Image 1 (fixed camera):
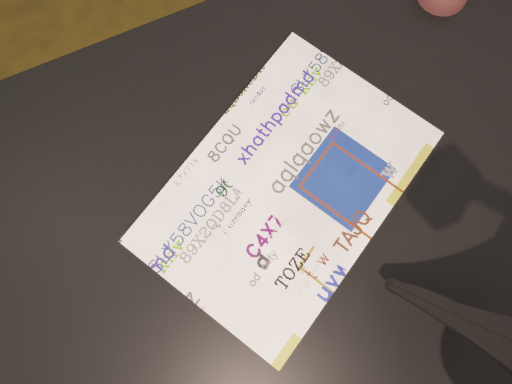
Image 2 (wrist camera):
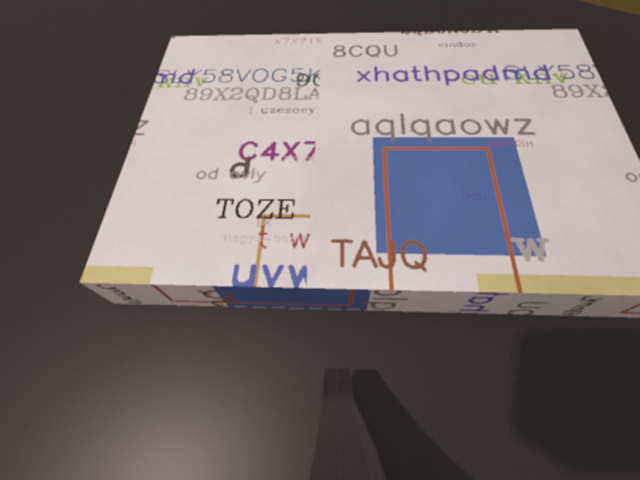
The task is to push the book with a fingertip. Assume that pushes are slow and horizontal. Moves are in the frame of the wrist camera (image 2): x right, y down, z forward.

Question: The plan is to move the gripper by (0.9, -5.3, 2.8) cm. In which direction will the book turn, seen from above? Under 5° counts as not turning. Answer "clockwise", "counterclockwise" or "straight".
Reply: straight
